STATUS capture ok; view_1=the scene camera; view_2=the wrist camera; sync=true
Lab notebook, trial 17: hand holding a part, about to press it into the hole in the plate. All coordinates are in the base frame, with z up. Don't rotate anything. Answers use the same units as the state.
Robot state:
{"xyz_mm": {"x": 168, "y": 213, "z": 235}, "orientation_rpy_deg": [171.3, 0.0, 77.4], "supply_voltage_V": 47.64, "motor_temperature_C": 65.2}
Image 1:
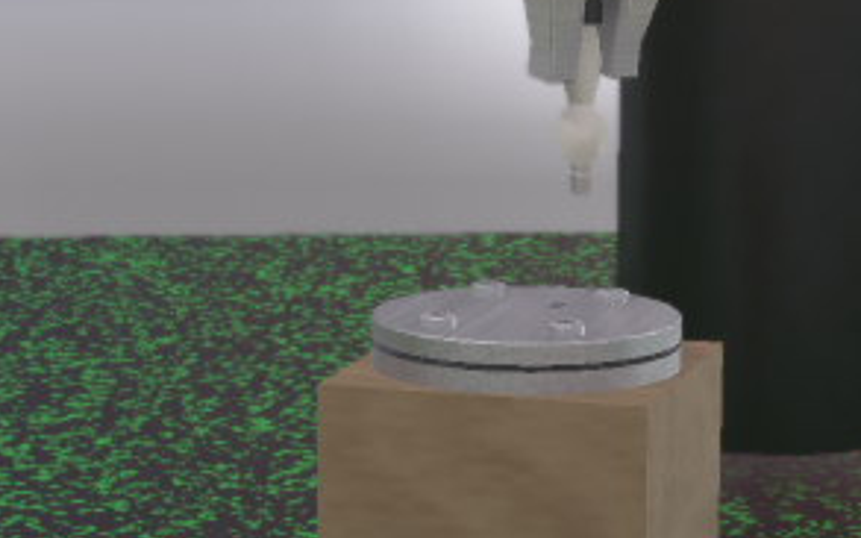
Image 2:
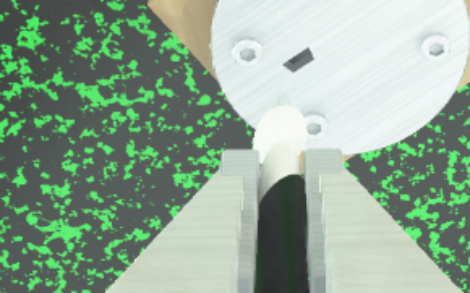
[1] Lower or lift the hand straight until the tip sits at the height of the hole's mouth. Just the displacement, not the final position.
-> {"x": 0, "y": 0, "z": -20}

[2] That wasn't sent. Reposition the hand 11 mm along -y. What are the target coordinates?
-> {"x": 168, "y": 202, "z": 235}
